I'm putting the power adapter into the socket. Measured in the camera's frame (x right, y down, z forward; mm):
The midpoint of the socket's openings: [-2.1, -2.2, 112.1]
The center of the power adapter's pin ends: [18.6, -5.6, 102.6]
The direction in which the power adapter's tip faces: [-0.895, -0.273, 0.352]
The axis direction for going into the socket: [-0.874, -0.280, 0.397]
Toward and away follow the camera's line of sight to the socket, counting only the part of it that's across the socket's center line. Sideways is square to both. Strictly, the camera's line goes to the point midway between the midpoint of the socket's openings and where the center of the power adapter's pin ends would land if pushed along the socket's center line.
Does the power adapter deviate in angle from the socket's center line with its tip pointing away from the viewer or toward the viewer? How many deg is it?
toward, 3°
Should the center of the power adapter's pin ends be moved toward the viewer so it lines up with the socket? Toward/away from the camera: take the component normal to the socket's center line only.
no
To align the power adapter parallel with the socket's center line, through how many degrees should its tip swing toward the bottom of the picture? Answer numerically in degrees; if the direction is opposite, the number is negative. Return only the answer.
-1
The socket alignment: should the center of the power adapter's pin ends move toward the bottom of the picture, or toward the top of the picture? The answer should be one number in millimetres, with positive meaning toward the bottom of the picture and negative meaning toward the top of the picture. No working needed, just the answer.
9.6
